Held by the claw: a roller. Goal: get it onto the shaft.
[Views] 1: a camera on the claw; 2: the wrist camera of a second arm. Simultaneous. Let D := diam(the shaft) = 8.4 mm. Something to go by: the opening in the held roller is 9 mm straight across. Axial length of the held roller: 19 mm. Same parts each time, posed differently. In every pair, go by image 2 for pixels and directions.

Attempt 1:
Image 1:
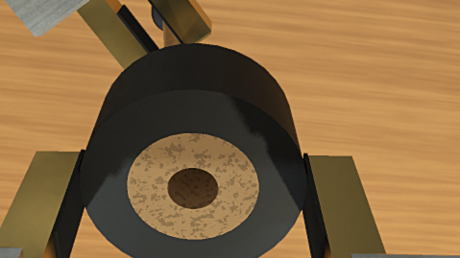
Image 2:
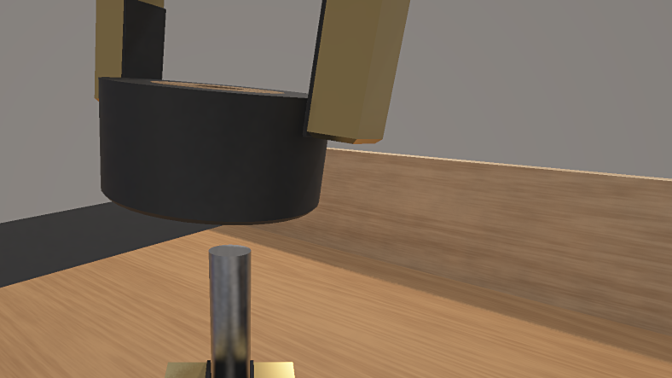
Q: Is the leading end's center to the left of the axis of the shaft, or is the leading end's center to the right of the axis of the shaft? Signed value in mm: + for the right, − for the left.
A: -3.3
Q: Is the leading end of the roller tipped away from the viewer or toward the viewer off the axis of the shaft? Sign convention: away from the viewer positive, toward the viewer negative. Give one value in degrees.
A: 4
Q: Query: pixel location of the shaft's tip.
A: (229, 250)
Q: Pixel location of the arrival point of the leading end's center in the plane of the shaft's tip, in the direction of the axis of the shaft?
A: (212, 252)

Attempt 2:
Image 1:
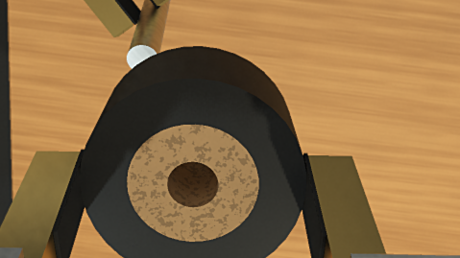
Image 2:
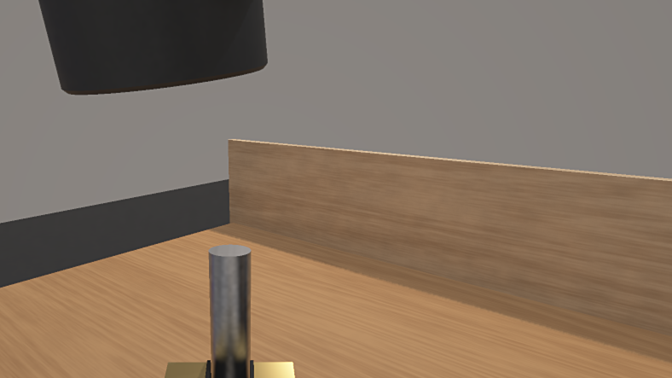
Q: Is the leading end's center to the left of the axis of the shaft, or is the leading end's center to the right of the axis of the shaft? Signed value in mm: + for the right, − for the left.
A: -11.3
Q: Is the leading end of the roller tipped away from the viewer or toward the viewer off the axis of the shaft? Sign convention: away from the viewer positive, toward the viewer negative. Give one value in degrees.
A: 8
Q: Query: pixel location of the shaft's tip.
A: (229, 250)
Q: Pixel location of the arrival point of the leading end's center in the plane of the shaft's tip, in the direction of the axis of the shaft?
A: (174, 238)

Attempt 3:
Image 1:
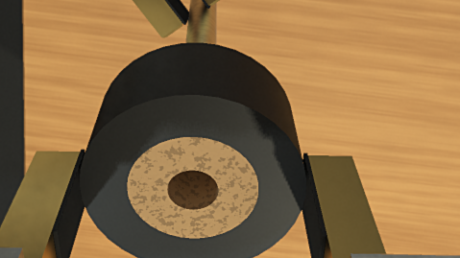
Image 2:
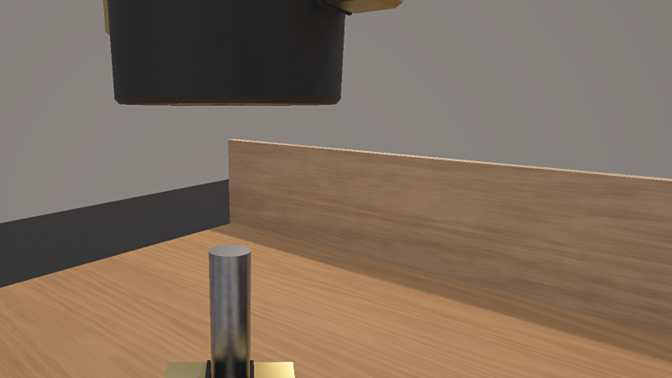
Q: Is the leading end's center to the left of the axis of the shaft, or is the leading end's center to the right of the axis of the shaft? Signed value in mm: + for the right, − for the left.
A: 0.0
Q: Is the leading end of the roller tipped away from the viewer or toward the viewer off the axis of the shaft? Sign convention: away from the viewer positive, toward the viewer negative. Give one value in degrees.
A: 0
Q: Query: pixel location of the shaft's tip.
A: (229, 250)
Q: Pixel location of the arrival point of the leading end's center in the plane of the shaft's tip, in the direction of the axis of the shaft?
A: (229, 250)
